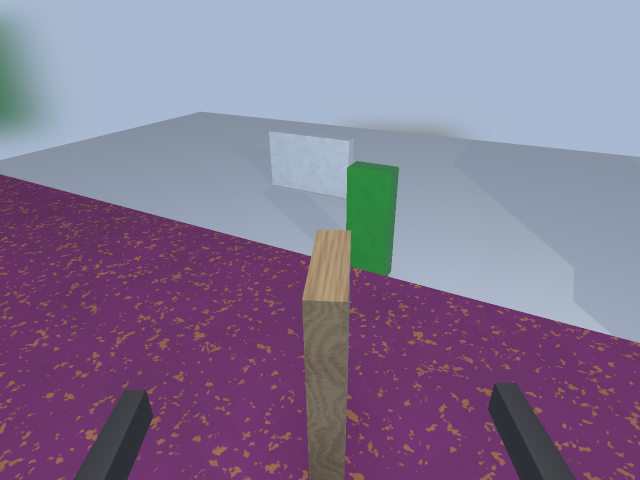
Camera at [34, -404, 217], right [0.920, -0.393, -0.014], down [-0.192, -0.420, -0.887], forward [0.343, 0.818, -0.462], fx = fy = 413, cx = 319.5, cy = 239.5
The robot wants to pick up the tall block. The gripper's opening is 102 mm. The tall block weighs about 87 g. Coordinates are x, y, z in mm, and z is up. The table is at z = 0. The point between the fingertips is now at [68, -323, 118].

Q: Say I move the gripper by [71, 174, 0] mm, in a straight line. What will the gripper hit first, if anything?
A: The tall block

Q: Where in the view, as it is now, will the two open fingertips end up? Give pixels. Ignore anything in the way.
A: [243, 185] and [388, 183]
